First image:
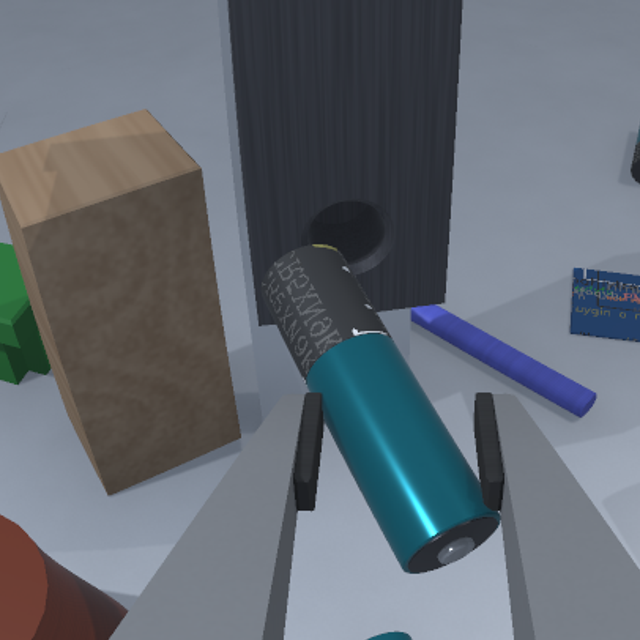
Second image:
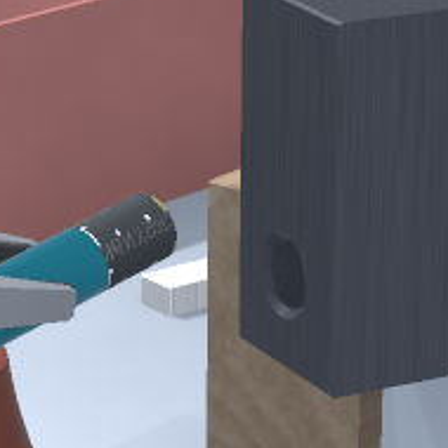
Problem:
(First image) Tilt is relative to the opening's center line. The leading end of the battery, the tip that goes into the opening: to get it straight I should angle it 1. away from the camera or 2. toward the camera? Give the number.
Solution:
1

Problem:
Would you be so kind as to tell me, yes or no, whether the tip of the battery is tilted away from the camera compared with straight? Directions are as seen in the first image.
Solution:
No

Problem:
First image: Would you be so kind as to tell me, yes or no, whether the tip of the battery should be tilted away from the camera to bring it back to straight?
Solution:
Yes

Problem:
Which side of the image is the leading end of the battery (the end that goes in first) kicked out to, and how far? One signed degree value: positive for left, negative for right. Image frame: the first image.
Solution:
13°

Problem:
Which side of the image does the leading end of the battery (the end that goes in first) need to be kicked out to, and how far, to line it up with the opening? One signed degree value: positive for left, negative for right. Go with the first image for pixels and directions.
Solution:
-13°

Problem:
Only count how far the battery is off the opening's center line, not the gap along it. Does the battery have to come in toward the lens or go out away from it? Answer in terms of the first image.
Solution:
out

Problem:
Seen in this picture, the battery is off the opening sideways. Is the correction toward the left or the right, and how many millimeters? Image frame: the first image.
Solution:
Toward the right, 9.2 mm

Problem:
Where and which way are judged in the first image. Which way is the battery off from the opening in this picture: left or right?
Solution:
left
